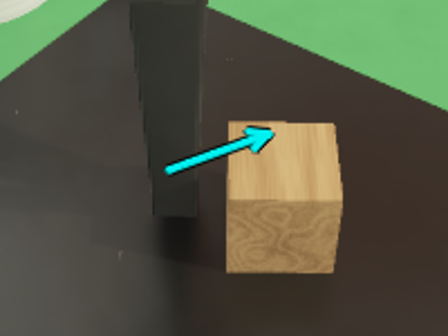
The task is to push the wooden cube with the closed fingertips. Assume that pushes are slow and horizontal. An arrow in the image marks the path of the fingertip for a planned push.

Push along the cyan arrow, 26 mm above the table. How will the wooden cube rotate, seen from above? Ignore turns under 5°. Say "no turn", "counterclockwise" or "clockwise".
clockwise
